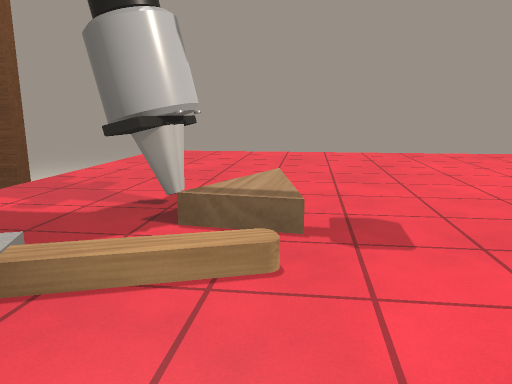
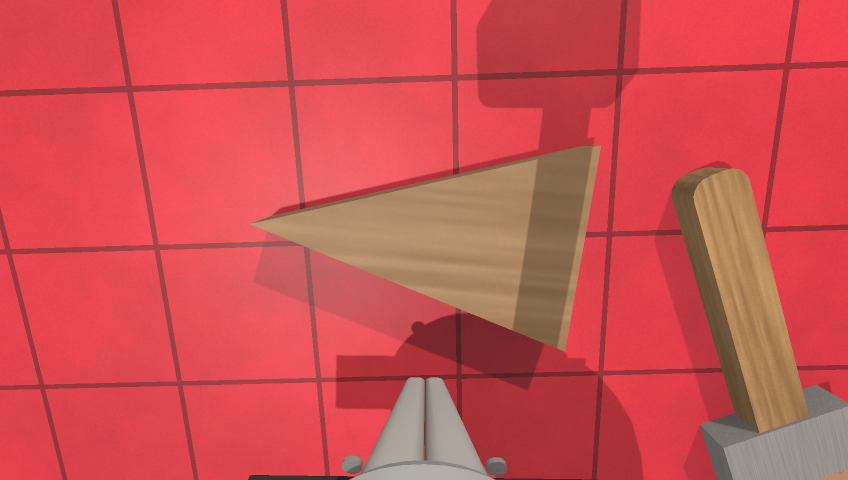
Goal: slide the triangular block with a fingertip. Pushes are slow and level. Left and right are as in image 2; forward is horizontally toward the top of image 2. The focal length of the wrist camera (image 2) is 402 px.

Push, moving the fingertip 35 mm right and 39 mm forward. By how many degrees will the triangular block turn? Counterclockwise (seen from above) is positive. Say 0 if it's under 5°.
22
